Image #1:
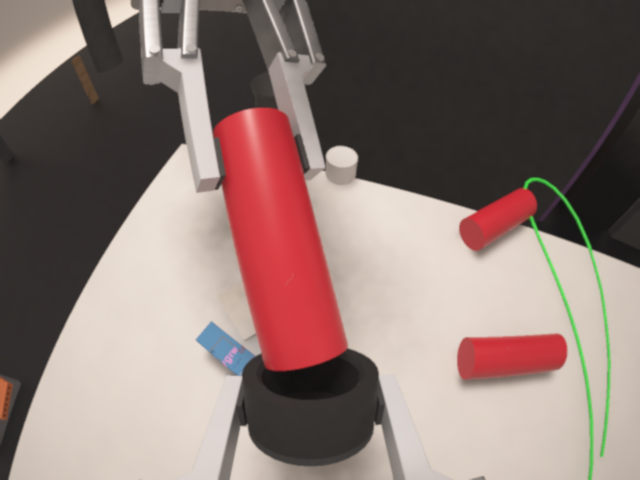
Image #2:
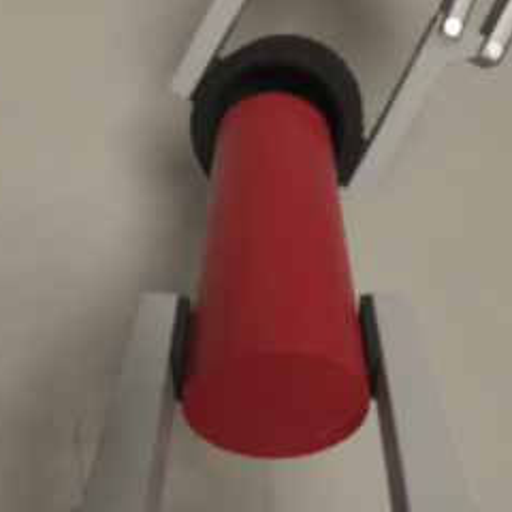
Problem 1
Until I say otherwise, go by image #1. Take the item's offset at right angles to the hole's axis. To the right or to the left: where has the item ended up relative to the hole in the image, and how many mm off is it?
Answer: To the left, 1 mm
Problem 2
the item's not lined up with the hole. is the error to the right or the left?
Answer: to the left
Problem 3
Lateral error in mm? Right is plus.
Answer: -1 mm
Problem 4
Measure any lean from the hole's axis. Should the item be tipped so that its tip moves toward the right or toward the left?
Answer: Its tip should move toward the left.
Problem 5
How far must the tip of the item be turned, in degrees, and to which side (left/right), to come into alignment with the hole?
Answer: 14 degrees, left
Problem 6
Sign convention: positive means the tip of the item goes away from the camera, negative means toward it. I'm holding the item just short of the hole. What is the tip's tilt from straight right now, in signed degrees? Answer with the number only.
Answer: -11
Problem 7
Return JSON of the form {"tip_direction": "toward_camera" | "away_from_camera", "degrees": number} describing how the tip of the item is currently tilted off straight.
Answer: {"tip_direction": "toward_camera", "degrees": 11}
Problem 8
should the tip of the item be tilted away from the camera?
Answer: yes
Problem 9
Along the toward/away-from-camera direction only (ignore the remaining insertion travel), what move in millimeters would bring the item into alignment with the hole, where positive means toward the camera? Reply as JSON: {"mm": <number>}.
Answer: {"mm": 3}
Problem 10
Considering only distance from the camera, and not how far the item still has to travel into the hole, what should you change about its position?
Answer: Move it closer to the camera
